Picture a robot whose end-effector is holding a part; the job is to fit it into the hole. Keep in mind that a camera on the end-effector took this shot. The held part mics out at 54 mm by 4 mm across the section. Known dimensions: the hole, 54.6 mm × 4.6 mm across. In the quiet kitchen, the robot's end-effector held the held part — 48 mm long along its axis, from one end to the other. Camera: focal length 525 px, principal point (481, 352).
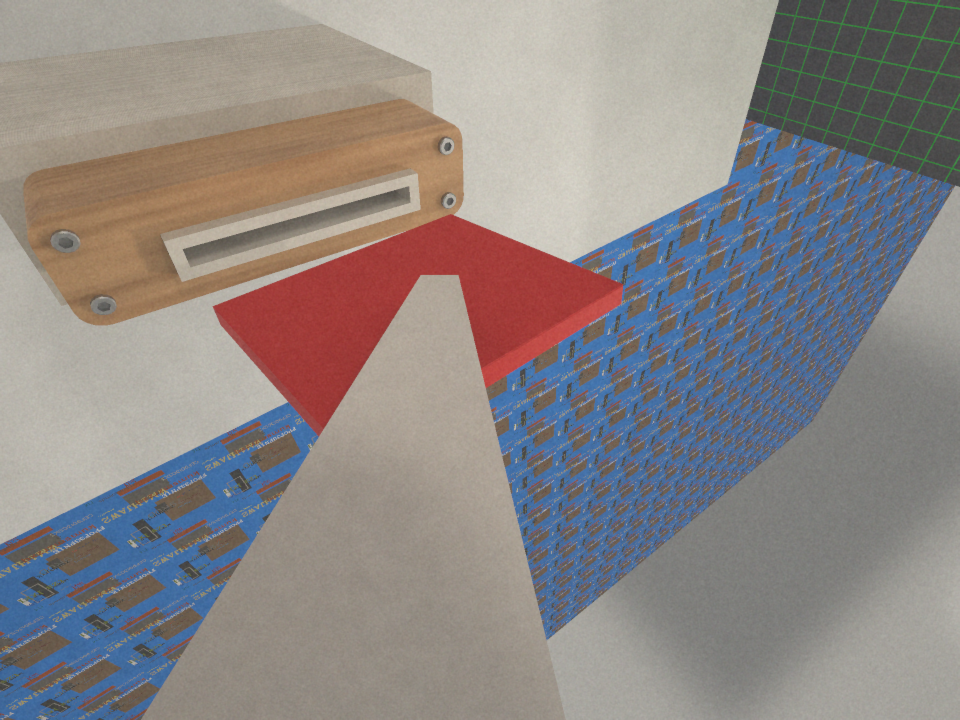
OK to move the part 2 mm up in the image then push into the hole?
No. That move goes the wrong way. Tilt the part's back end 6 degrees left and 6 degrees down in the image, pivoting on its leading end. Shift the part 2 mm down in the image. Then slide it straight in.
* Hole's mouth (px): (308, 223)
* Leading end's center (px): (348, 262)
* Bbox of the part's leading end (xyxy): [211, 213, 452, 324]
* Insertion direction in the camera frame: [-0.57, -0.55, 0.61]
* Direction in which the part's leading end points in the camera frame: [-0.65, -0.42, 0.63]
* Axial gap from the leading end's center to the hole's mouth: 25 mm
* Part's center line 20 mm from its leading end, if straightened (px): (393, 311)
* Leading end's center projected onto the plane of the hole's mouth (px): (304, 216)
